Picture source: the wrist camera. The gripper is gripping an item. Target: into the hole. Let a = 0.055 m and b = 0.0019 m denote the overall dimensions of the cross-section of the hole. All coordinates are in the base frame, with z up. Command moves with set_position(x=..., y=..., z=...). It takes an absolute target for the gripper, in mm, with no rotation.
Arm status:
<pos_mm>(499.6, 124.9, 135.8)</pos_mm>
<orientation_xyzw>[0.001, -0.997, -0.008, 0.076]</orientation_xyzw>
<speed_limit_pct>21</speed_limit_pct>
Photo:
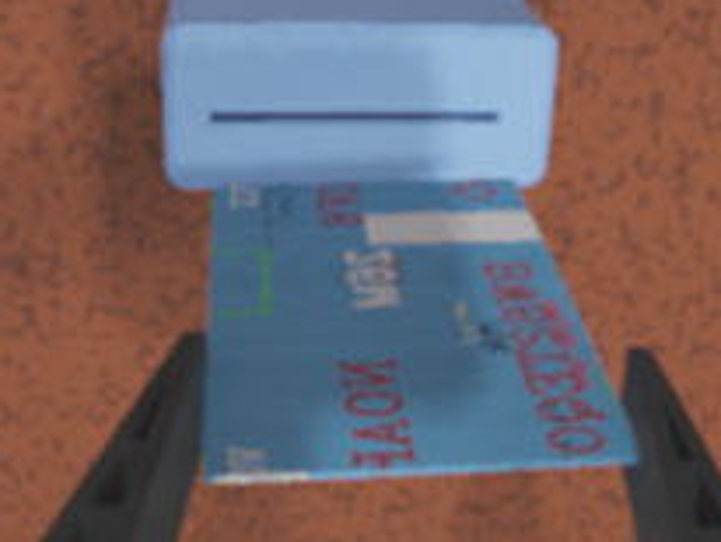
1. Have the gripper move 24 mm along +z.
set_position(x=499.6, y=124.9, z=159.8)
